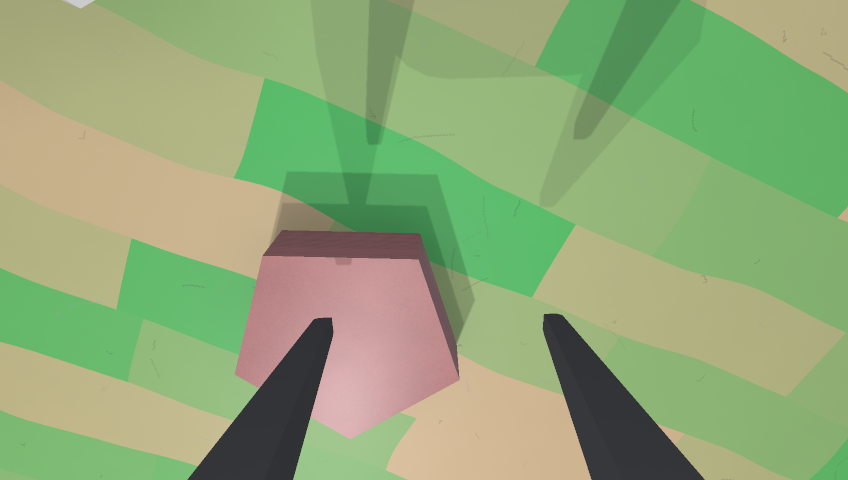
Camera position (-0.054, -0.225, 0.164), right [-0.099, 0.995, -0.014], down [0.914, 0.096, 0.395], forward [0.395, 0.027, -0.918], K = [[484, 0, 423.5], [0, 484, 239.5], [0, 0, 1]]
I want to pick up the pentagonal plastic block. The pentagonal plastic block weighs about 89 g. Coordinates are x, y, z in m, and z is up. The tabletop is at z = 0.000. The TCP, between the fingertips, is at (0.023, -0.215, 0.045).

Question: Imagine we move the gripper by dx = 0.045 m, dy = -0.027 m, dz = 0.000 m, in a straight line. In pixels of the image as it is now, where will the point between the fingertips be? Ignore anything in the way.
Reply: (339, 432)

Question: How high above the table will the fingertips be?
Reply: 0.045 m

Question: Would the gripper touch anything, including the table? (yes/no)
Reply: no
